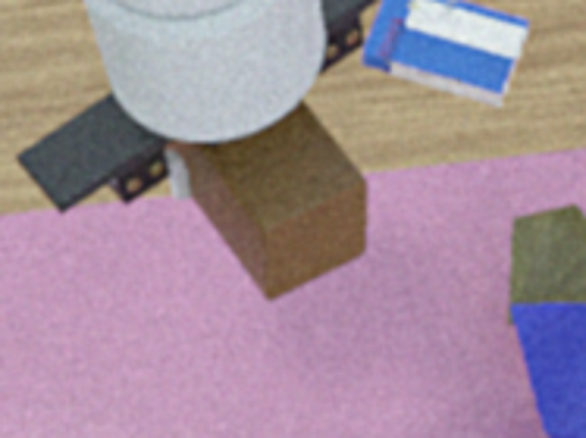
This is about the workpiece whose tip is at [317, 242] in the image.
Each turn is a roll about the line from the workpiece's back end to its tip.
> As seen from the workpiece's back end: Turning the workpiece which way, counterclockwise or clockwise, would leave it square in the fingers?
clockwise
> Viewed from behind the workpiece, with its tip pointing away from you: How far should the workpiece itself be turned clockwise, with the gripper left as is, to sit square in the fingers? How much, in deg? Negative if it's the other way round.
7
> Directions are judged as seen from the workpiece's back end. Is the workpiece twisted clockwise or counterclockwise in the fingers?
counterclockwise
